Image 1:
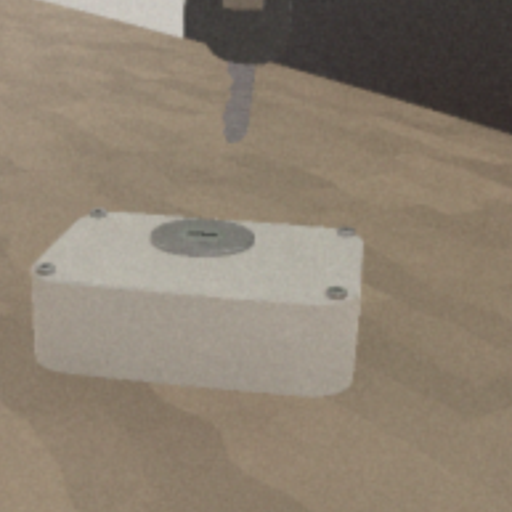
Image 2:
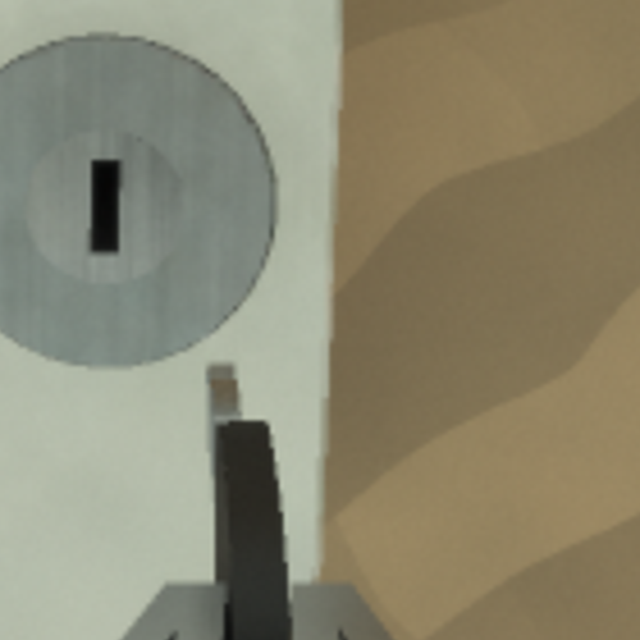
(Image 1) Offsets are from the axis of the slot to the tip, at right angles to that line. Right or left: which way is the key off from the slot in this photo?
It's off to the right.
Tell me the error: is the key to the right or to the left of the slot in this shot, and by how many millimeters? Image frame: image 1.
To the right, 7.8 millimeters
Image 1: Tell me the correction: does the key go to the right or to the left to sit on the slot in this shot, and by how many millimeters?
To the left, 7.8 millimeters
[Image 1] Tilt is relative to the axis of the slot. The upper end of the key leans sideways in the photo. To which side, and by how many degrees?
Right, 4.9°
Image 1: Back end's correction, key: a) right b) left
b
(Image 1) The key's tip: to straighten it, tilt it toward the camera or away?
Away, by 3.0°.
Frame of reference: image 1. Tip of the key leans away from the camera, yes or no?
No
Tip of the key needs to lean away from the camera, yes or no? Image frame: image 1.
Yes
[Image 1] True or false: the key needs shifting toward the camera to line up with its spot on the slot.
True
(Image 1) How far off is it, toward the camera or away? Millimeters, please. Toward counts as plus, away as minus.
-9.2 mm
